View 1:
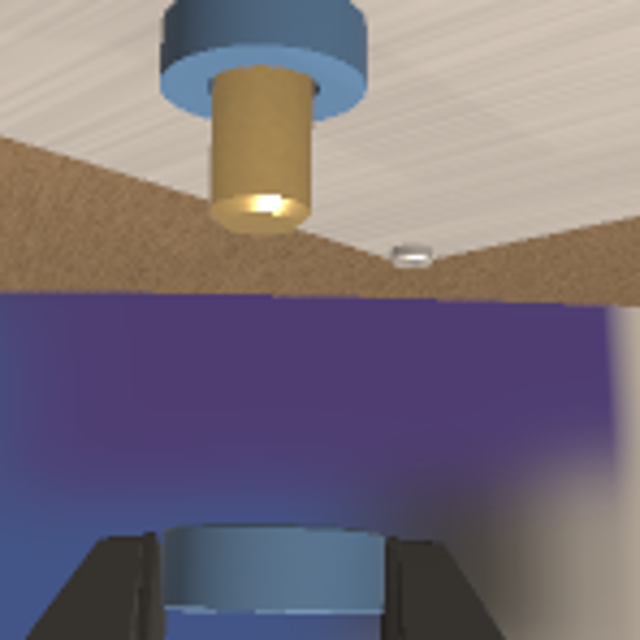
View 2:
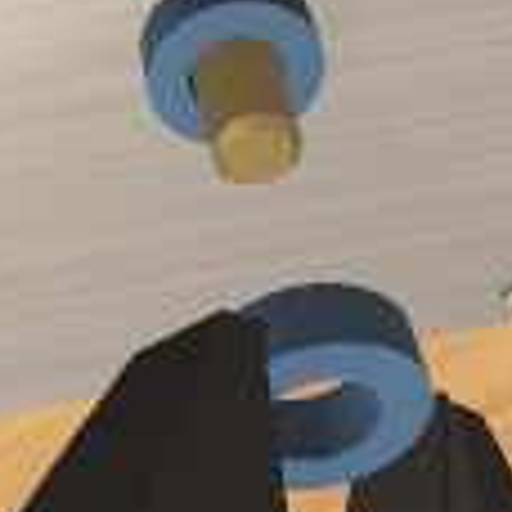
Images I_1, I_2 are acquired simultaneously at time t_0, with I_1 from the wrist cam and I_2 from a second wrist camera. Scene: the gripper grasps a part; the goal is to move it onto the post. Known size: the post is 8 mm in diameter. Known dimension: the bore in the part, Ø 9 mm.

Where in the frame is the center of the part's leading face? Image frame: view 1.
(273, 532)
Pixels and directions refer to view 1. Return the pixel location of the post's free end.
(259, 223)
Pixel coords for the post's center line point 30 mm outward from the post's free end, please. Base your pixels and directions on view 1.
(251, 614)
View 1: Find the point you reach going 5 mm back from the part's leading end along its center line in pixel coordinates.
(271, 599)
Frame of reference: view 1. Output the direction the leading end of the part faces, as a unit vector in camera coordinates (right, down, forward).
[0.02, -0.99, 0.14]
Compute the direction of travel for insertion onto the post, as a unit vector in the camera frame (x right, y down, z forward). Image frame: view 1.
[0.01, -0.99, 0.14]
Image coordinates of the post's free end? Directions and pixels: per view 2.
(259, 156)
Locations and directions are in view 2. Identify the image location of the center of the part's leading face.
(303, 359)
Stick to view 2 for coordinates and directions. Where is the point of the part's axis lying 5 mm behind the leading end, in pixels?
(317, 412)
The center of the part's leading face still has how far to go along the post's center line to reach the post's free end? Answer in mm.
23.9 mm
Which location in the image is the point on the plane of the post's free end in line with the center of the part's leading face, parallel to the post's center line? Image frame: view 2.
(246, 149)
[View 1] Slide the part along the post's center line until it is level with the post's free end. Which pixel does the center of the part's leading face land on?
(278, 224)
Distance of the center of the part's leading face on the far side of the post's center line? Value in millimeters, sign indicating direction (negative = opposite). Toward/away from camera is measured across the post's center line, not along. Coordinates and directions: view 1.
0.0
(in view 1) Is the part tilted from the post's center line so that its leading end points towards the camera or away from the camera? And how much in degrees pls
0.0 deg
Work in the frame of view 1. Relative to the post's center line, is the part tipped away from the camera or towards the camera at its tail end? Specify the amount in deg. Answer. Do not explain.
0.0 deg
